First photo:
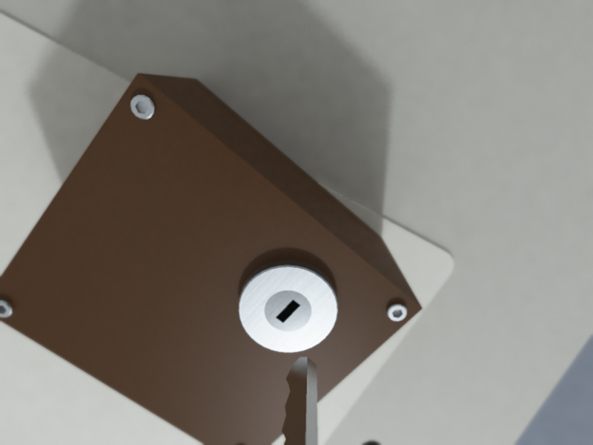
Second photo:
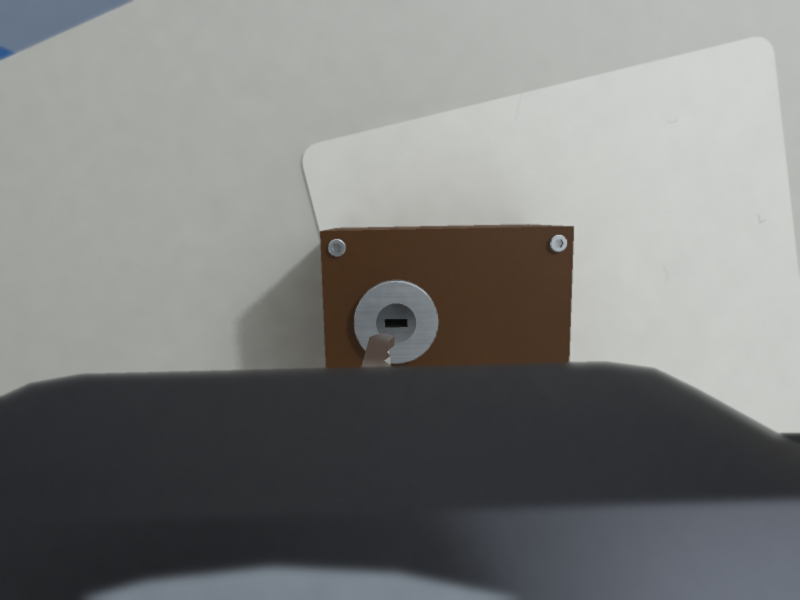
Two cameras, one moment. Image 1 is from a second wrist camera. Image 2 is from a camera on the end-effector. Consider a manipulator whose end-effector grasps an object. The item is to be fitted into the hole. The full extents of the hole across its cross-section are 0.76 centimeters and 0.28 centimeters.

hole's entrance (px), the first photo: x=288, y=311
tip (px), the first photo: x=300, y=364
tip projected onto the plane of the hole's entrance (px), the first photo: x=299, y=303
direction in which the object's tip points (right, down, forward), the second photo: [0.03, -0.26, 0.97]
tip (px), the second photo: x=383, y=337
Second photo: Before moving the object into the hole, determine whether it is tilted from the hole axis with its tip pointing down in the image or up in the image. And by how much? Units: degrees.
5.8° up
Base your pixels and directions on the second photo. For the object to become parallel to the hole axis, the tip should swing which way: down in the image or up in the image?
down
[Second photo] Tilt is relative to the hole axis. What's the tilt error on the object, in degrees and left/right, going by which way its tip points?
3.1° right
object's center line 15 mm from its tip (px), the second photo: x=379, y=356
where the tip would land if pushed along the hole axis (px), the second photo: x=384, y=320
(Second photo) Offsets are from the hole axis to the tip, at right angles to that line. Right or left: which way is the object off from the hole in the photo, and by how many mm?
Left, 4 mm
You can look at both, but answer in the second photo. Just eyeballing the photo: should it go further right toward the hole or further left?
It should go further right.
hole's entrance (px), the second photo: x=396, y=323
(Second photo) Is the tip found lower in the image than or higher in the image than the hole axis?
higher
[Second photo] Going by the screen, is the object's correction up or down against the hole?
The correction is down on the screen.
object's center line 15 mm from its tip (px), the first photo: x=298, y=412
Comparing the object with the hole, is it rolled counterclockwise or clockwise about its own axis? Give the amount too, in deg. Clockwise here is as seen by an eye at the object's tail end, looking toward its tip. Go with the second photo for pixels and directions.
0.0°
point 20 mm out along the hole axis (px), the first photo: x=286, y=358
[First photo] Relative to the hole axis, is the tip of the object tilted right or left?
right
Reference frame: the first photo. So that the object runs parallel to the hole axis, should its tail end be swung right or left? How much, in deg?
2.3° right
